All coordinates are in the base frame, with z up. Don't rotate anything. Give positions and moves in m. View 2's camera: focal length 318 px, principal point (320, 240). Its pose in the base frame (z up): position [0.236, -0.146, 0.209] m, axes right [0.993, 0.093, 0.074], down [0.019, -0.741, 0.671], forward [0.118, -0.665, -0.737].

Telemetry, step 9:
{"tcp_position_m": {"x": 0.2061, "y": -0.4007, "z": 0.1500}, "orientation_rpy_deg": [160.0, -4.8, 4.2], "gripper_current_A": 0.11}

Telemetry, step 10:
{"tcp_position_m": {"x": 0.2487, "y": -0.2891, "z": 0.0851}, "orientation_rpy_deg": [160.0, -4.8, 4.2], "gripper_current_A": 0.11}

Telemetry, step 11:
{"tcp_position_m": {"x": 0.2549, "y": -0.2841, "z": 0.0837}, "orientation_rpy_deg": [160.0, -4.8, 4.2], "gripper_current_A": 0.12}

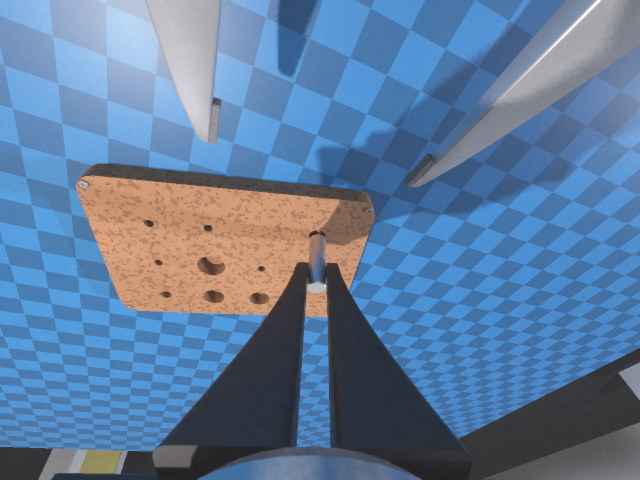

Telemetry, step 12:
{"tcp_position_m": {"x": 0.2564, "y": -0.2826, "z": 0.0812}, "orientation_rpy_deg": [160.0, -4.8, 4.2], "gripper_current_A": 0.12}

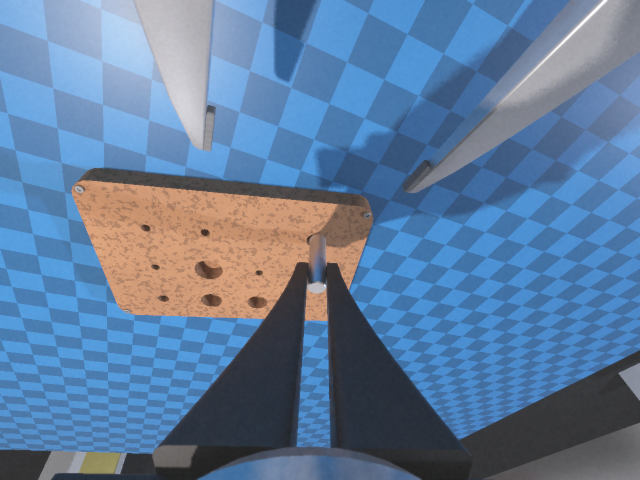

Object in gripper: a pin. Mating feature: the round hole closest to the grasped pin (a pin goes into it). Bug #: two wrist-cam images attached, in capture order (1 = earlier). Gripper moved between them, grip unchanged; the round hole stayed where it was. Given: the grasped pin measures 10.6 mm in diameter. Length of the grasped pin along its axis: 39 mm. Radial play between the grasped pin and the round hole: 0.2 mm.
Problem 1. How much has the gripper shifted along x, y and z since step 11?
{"x": 0.0015, "y": 0.0015, "z": -0.0025}
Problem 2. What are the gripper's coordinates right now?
{"x": 0.2564, "y": -0.2826, "z": 0.0812}
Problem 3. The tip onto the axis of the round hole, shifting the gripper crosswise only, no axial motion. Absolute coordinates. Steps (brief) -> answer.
Now at {"x": 0.2564, "y": -0.2826, "z": 0.0812}
Move by {"x": -0.0018, "y": -0.0021, "z": 0.0000}
x: 0.2564 - 0.0018 = 0.2546
y: -0.2826 - 0.0021 = -0.2847
z: 0.0812 + 0.0000 = 0.0812
So: {"x": 0.2546, "y": -0.2847, "z": 0.0812}
